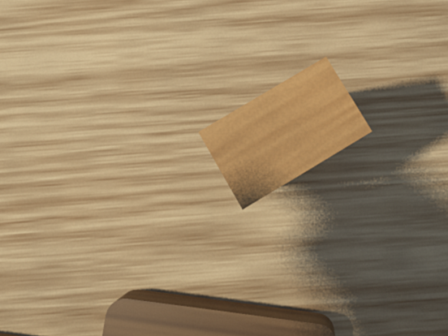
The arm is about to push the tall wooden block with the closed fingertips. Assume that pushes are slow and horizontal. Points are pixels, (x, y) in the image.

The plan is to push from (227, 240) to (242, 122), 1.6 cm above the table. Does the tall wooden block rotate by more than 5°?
Yes
